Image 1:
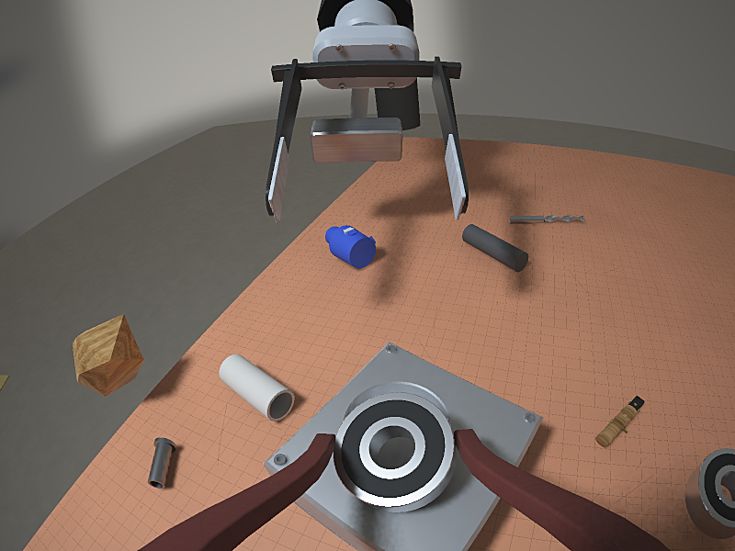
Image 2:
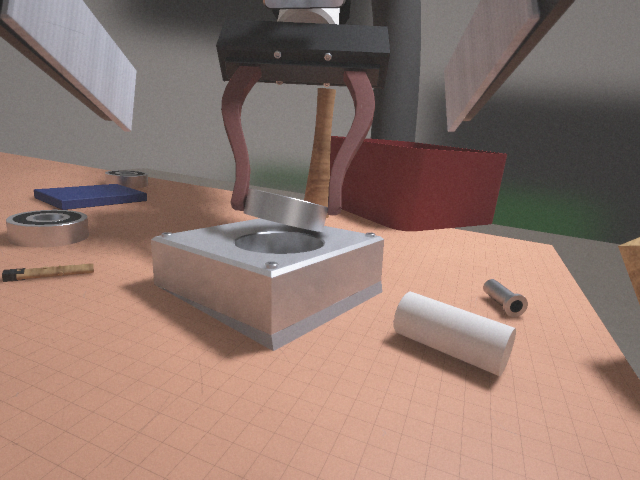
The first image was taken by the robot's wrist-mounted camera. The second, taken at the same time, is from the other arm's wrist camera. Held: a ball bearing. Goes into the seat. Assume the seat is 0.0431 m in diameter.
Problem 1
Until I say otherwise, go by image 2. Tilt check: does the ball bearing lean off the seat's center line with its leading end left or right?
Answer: Left

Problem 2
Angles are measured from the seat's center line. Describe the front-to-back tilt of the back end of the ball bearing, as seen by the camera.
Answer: Leaning away from the camera

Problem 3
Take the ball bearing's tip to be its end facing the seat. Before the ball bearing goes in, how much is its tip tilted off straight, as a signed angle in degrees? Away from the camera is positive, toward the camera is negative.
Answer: -9°

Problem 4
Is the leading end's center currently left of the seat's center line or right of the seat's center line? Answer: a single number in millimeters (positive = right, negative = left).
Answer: 2

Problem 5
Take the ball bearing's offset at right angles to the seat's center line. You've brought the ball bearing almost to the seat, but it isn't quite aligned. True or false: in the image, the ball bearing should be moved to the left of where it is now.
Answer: True

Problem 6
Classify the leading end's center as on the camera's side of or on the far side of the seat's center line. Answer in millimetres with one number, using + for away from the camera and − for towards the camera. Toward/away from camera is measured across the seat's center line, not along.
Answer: 18

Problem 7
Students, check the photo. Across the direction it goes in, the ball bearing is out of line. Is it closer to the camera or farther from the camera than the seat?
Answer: Farther
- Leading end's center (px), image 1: (398, 457)
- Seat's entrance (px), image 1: (396, 423)
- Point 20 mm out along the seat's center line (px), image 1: (397, 396)
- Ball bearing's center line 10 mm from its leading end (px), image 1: (393, 449)
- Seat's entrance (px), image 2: (279, 241)
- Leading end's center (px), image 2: (283, 222)
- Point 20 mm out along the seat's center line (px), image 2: (280, 200)
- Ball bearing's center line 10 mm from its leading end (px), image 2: (287, 203)
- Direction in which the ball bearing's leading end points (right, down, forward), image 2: [-0.23, 0.97, 0.06]
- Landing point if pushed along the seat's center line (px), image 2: (283, 233)
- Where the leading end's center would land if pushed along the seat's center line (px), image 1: (398, 463)
